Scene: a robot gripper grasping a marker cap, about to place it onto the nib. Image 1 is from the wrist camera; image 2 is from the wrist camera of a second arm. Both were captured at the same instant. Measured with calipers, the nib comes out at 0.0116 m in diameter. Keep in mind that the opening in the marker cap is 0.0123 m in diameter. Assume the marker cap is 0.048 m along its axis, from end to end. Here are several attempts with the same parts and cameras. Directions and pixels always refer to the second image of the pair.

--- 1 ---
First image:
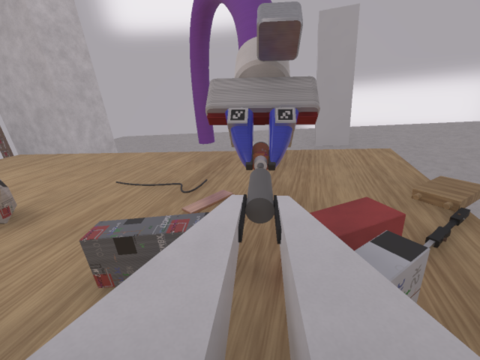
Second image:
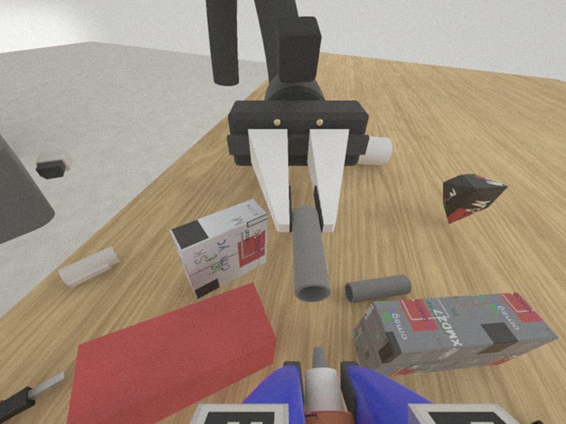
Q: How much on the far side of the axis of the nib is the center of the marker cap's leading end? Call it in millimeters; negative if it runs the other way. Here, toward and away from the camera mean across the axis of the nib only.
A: 0.0

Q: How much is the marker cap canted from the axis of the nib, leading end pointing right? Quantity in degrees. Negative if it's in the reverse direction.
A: 0

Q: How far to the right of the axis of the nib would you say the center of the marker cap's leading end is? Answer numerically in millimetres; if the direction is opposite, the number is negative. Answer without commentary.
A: 0.0
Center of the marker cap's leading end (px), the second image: (312, 293)
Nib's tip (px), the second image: (318, 348)

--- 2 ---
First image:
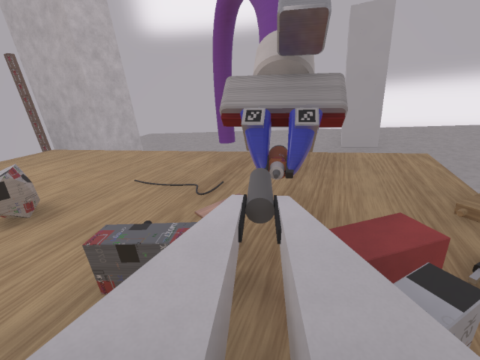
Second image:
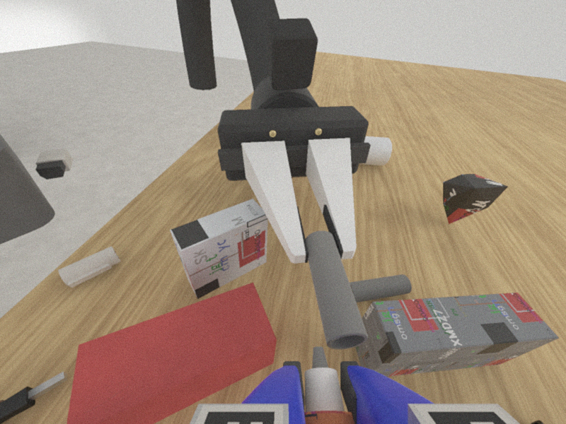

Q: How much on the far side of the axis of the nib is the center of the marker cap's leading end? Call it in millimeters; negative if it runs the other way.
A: +2.8

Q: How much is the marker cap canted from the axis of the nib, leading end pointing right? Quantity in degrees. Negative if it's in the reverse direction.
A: +6

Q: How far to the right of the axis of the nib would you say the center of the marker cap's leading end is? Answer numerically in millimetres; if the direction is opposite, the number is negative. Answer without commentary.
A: +10.5
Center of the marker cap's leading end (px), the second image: (347, 342)
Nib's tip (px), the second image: (318, 348)

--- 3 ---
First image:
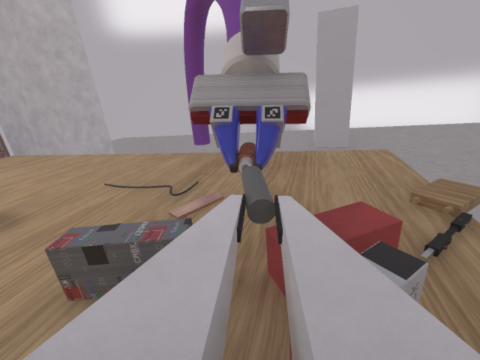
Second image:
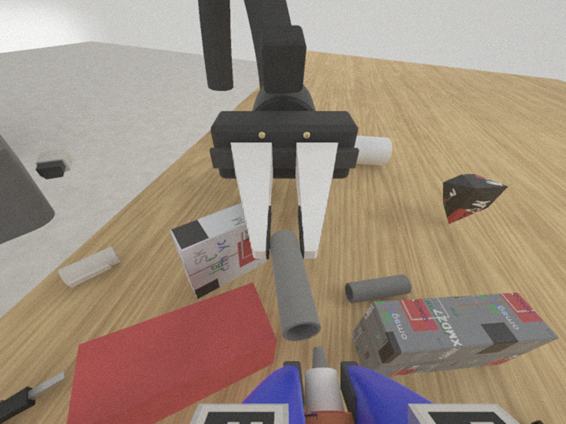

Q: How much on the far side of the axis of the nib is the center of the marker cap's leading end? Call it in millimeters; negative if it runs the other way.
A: +0.6

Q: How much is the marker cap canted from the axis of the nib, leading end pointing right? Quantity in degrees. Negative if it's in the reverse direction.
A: +9

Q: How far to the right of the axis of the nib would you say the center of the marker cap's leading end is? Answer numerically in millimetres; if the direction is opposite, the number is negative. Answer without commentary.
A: -5.4
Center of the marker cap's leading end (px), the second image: (301, 332)
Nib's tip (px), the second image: (318, 348)
